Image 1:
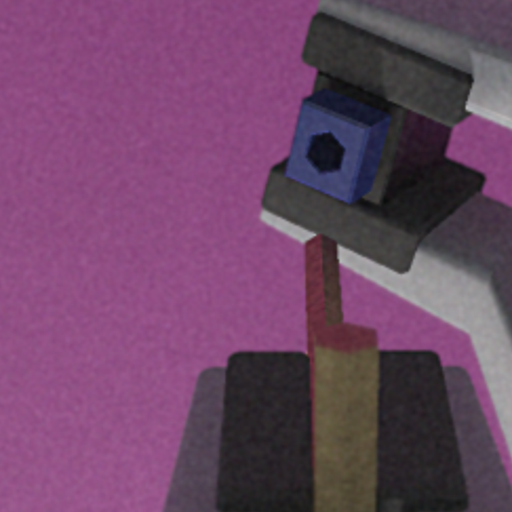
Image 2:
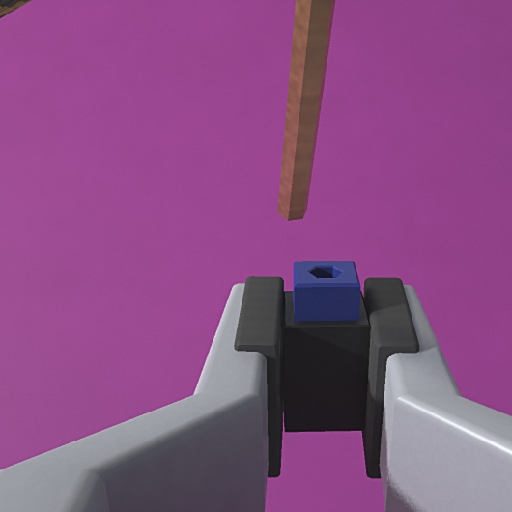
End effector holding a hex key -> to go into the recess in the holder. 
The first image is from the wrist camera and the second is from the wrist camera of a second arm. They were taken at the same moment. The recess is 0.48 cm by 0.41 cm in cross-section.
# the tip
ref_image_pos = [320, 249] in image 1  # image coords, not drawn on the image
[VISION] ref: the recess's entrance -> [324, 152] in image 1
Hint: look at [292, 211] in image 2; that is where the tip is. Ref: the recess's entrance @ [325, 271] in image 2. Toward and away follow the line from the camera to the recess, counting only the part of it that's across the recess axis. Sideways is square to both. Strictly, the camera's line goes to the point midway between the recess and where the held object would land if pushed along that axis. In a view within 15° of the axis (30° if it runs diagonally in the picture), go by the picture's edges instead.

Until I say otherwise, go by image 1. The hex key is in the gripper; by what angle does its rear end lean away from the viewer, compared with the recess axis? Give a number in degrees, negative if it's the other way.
-22.0

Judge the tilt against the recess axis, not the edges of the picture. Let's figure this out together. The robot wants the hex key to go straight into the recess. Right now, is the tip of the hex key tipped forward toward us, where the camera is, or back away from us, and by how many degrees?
Back away from us, 22.0 degrees.

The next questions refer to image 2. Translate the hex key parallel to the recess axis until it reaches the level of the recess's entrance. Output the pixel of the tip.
[292, 293]

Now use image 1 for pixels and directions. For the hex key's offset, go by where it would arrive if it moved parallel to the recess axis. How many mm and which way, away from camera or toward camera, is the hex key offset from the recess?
0.6 mm toward the camera.

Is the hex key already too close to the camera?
Yes

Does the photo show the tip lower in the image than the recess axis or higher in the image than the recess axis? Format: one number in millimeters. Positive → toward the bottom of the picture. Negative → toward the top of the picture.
8.5

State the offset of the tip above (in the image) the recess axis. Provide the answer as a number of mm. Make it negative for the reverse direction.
-8.5

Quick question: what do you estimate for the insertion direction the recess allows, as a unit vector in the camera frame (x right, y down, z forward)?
[0.48, -0.35, 0.81]

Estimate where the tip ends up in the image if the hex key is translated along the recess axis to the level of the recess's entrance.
[369, 217]

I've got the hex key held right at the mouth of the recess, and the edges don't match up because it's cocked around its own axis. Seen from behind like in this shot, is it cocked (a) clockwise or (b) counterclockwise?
b

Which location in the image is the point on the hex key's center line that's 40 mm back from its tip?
[331, 451]

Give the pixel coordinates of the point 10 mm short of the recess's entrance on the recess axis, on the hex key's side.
[280, 176]

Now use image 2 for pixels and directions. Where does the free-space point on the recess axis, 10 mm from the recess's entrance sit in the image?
[327, 205]

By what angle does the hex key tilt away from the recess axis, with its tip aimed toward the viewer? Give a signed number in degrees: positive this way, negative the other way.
-28.1
